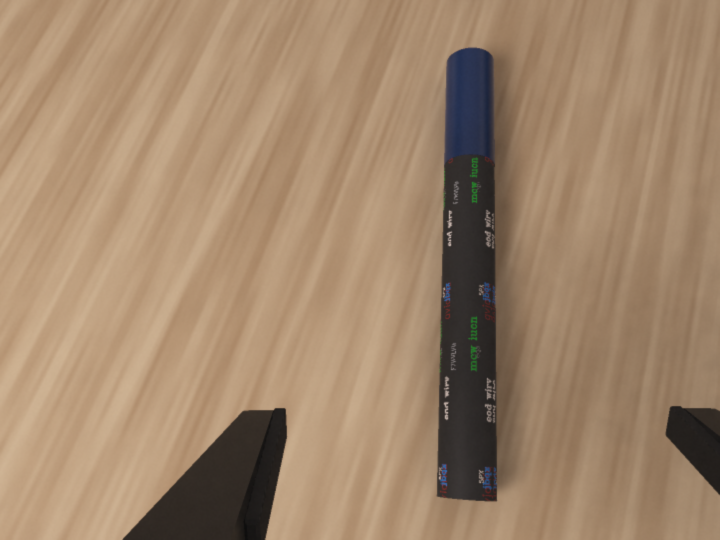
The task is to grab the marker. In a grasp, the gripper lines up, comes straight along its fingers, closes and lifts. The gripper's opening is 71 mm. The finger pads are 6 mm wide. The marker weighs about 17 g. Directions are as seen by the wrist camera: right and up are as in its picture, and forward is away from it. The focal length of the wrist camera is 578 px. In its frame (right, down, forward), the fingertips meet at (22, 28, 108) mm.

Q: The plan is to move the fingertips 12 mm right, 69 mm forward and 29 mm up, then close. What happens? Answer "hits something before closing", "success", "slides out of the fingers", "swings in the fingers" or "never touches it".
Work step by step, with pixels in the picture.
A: Open fingertips: (355, 268) and (587, 267)
Their height above the table: 7 mm
Way in: clear.
The fingers overlap it by 13 mm from their tips.
Width at the pads: 15 mm
Once gripped, the pads press on it about 5° from head-on.
Weight: about 17 g
Center of mass: (468, 253)
The pads can hold that.
Answer: success

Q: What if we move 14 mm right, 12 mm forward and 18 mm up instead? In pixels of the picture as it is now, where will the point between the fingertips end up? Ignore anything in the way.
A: (531, 318)

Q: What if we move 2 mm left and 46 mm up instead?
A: (464, 175)

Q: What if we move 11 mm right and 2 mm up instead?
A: (533, 407)

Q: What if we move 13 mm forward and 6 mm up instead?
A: (464, 374)

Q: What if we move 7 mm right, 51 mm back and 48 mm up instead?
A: (652, 66)
